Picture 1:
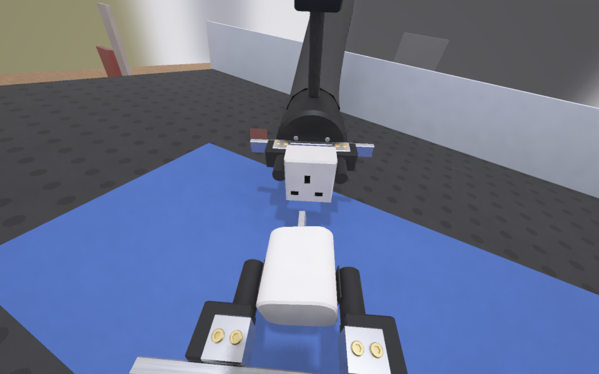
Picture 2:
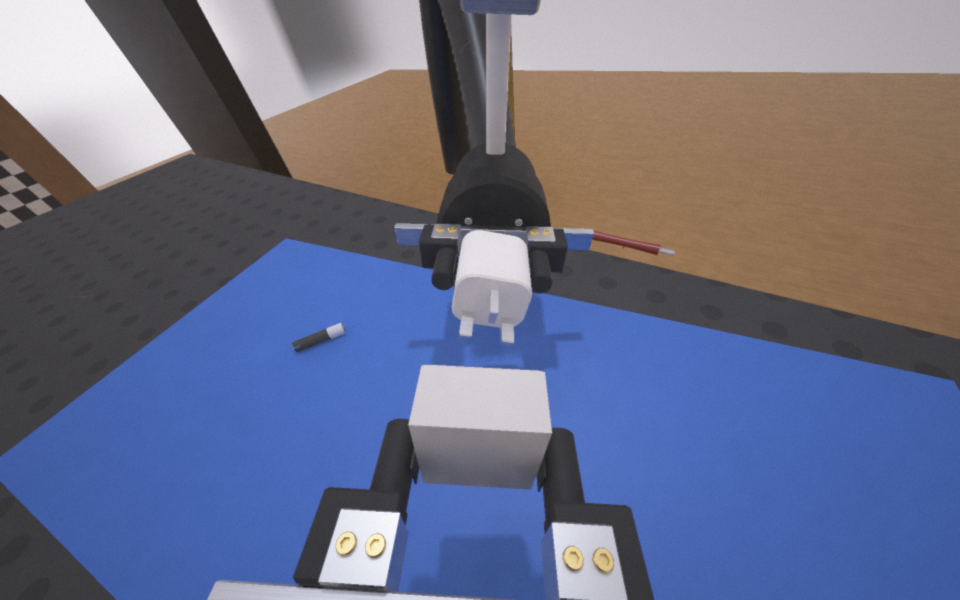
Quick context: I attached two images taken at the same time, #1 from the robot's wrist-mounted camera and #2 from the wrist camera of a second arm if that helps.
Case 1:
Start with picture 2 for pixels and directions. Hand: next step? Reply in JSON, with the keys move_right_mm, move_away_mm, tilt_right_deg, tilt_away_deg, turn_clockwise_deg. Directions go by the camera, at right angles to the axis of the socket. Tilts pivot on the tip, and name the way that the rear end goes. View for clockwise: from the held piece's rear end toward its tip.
{"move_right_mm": -0.5, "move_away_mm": 2.0, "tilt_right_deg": 0, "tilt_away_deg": 0, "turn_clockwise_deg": 8}

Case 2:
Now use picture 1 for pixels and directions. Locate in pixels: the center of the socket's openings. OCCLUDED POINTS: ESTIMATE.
(306, 186)

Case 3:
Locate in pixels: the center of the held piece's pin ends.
(304, 220)

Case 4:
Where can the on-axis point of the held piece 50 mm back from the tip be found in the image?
(299, 291)

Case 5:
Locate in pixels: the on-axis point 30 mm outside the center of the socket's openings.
(305, 211)

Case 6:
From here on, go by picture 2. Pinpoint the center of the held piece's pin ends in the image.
(489, 328)

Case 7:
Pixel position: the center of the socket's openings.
(485, 405)

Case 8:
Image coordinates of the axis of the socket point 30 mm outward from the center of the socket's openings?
(488, 347)

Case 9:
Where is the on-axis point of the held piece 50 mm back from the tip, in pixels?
(491, 268)

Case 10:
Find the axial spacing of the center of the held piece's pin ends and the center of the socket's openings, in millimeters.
41 mm

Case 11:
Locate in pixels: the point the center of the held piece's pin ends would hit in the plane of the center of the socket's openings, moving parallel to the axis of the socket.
(487, 402)

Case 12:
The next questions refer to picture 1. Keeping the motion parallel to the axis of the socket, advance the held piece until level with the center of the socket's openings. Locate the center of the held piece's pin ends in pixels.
(306, 184)

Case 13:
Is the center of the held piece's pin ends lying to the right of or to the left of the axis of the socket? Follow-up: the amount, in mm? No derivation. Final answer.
0 mm
